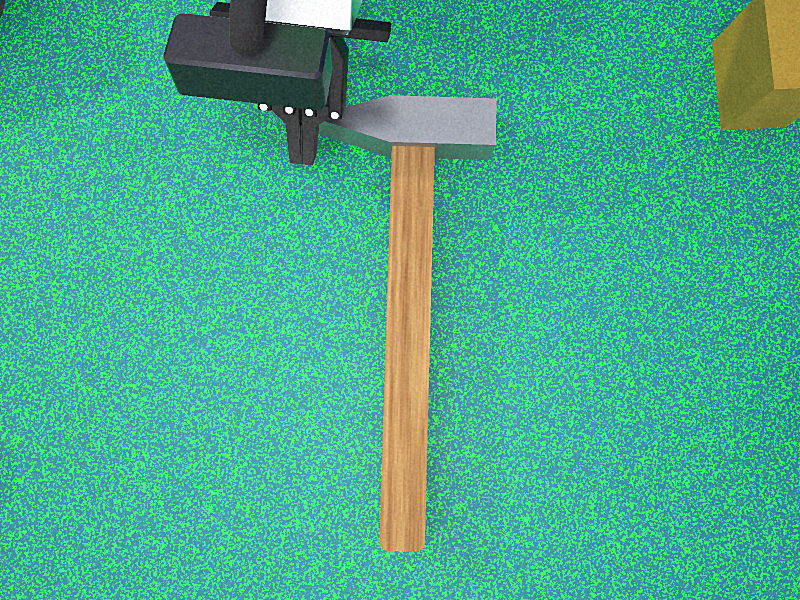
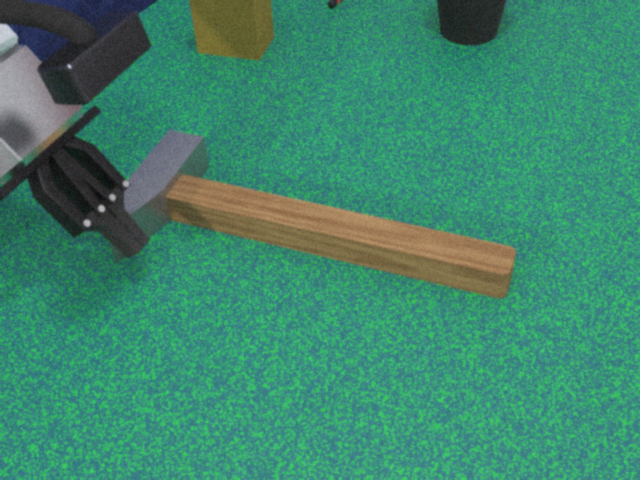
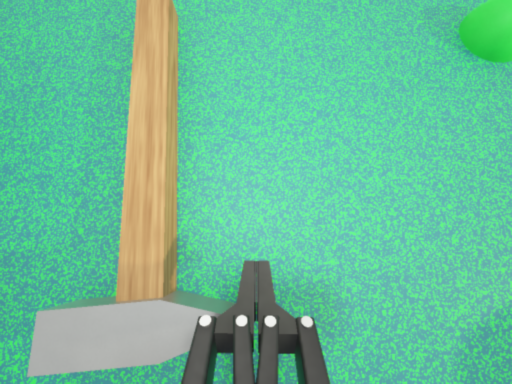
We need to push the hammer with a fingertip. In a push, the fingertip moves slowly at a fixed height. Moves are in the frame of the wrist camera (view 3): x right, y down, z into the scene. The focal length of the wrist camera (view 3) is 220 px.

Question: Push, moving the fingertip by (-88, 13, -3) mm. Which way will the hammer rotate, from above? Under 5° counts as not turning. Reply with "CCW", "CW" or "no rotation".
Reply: no rotation

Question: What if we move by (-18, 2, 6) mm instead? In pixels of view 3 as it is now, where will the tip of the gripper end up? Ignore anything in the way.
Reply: (227, 269)

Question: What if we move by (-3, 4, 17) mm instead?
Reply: (251, 266)
